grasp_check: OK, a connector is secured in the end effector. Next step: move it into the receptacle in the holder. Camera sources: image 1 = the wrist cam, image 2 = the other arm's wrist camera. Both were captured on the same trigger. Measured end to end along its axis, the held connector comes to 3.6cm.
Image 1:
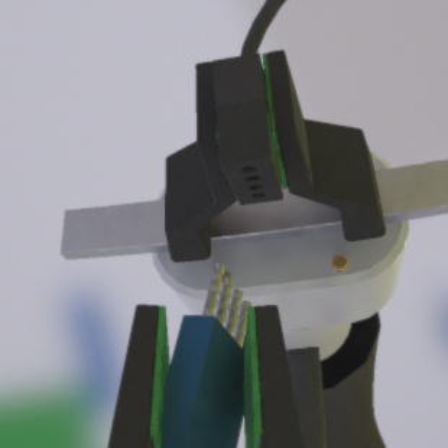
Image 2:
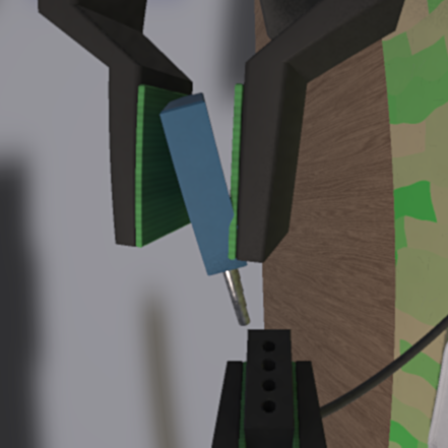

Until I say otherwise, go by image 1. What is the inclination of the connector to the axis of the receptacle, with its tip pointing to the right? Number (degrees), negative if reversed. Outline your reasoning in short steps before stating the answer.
Tip at [233, 285]
30 mm back along its center line: [199, 433]
If it were straight, that would be at [244, 439]
The difference has a component of 41.8 px to the left
At about 5.67 px/mm, that's 41.8 / 5.67 = 7.4 mm
Its back end leans asin(7.4 / 30) = 14° that way, so its tip points to the right
Answer: +14

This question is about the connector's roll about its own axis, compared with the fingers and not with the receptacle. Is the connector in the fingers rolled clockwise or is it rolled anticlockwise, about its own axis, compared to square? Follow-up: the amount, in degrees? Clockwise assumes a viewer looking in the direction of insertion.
23° anticlockwise

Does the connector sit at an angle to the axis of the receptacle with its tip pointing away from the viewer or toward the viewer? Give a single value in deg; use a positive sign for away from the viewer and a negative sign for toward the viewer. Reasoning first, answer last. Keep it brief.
If it were straight, the connector would be seen about 78° from end-on
It's seen about 64° from end-on
Its back end leans 78 - 64 = 14° toward the viewer, so its tip points away from the viewer
Answer: +14

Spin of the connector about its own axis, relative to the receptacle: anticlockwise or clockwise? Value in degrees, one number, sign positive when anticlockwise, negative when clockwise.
+12

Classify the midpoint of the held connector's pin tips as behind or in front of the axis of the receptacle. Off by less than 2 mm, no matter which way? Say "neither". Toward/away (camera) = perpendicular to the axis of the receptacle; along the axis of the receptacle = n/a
In front

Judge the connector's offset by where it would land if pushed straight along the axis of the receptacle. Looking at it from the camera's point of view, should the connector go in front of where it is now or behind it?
behind
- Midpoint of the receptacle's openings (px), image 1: [254, 183]
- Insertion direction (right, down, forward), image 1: [-0.05, -0.86, 0.50]
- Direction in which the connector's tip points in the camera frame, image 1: [0.22, -0.70, 0.68]
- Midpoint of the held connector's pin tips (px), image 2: [239, 299]
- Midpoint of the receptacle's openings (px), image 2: [269, 374]
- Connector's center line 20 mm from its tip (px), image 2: [210, 197]
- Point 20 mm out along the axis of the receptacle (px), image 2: [269, 320]
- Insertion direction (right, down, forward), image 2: [0.00, 0.80, 0.61]
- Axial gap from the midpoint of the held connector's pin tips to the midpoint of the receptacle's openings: 22.0 mm
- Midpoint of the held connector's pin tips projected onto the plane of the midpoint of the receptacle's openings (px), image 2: [245, 361]
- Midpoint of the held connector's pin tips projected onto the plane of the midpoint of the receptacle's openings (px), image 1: [226, 181]
